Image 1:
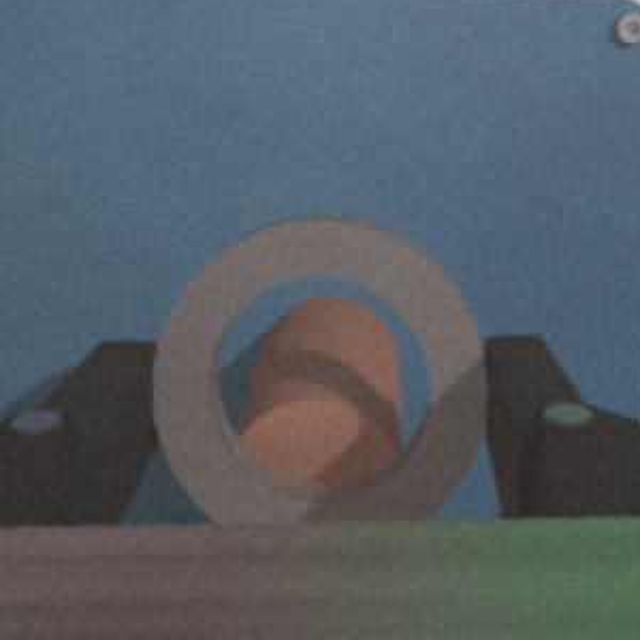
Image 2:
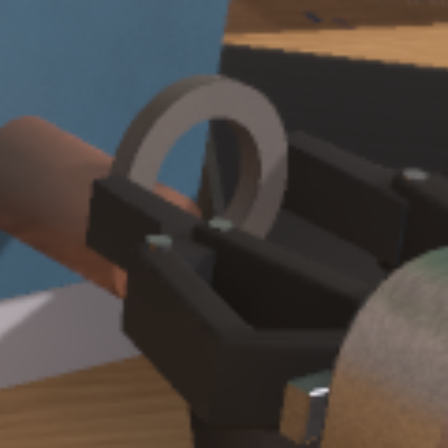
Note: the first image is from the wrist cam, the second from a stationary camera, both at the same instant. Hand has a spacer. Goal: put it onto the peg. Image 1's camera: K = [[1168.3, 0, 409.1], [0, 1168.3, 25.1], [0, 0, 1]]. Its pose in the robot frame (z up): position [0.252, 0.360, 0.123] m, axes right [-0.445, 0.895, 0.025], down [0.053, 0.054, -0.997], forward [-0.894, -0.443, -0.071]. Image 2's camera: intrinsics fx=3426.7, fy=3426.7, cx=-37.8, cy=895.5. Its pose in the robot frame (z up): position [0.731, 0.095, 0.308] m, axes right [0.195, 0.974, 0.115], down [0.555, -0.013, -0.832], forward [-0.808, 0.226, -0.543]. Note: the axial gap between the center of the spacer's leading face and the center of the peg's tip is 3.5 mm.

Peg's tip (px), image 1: (313, 488)
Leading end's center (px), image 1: (324, 376)
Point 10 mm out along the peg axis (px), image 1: (308, 526)
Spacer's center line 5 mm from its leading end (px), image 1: (319, 387)
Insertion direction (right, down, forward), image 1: [-0.02, -0.07, 1.00]
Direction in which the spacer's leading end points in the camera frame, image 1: [0.04, 0.03, 1.00]
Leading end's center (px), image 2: (187, 178)
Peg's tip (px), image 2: (158, 251)
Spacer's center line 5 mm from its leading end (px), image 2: (204, 185)
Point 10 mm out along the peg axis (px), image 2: (192, 270)
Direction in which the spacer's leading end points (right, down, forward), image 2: [-0.59, -0.42, 0.69]
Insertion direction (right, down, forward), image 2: [-0.63, -0.48, 0.61]
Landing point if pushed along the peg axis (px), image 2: (175, 171)
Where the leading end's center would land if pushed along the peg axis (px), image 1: (325, 365)
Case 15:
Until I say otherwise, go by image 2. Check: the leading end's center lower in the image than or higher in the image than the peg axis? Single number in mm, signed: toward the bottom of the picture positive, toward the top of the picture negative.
-14.8
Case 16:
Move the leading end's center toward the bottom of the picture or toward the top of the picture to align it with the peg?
Down
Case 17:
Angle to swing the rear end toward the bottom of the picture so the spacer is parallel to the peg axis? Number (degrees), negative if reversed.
3
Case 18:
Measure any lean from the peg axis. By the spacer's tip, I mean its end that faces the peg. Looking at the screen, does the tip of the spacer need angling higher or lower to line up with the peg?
Higher
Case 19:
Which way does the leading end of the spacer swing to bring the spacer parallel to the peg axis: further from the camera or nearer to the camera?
Nearer
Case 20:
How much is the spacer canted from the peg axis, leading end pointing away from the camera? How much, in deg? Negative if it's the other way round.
6
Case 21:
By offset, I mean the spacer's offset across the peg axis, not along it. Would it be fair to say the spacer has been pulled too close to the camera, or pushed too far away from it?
pulled
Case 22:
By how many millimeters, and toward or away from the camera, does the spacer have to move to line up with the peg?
6.7 mm away from the camera.
